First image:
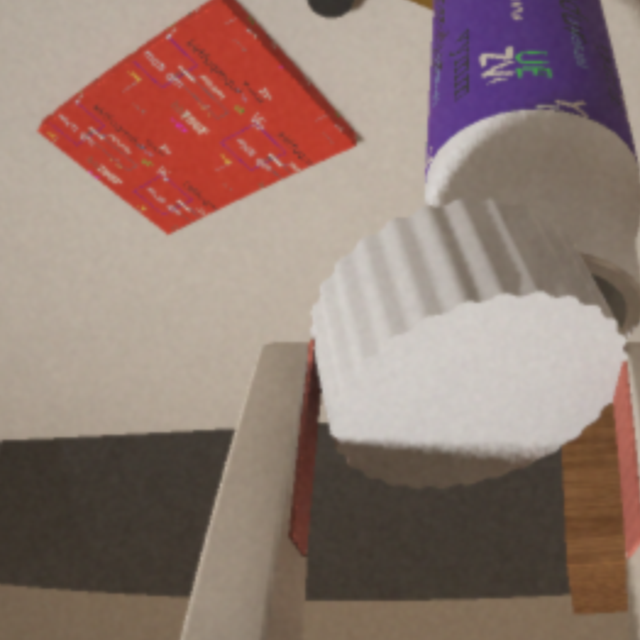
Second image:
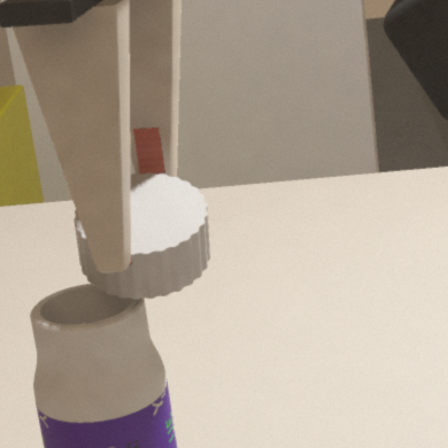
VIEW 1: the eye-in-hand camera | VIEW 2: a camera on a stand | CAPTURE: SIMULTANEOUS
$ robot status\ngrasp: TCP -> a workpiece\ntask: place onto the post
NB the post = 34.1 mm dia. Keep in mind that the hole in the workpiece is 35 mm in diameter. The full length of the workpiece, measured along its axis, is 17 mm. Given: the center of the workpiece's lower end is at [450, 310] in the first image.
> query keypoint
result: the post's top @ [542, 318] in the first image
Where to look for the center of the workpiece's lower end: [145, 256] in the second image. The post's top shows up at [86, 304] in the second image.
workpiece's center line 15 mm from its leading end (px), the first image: [480, 393]
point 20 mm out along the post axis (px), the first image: [548, 429]
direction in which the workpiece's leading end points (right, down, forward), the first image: [-0.26, -0.76, 0.60]
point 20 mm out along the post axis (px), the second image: [76, 241]
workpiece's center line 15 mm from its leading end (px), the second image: [141, 217]
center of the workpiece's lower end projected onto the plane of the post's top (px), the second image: [149, 283]
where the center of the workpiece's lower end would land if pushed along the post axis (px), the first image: [450, 260]

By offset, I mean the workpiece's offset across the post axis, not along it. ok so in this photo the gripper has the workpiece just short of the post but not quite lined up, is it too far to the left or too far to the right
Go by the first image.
too far to the left

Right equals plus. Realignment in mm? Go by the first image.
13.9 mm

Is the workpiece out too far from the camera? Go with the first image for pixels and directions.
No

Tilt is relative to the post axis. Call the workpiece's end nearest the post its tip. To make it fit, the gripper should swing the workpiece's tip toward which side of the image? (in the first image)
Right

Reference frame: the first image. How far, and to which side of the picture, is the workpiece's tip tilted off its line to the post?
16° to the left

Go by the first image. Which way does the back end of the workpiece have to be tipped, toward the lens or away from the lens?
Away from the lens

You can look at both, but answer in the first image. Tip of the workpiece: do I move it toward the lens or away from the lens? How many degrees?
Toward the lens, 8°

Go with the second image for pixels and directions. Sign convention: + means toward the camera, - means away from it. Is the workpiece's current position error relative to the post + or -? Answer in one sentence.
The error is -.

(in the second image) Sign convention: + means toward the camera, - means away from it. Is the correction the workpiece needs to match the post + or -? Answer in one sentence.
The correction is +.
